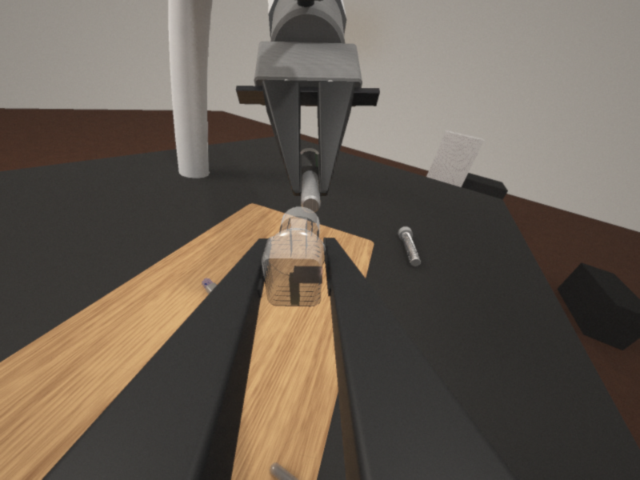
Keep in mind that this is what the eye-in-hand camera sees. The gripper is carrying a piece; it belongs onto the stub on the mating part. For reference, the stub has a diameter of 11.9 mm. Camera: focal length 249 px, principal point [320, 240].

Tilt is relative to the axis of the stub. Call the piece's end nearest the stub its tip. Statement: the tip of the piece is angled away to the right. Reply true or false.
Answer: true
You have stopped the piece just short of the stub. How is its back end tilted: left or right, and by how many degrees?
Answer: Left, 2.9°
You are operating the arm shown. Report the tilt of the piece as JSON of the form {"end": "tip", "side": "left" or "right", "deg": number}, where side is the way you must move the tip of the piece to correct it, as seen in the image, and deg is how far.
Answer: {"end": "tip", "side": "left", "deg": 2.9}
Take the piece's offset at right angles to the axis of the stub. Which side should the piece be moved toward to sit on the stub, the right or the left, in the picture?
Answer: right
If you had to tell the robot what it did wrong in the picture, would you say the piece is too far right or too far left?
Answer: I'd say it's too far left.
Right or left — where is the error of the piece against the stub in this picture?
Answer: Left
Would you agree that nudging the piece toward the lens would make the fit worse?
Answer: Yes
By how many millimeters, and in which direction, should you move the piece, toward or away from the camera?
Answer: 2 mm away from the camera
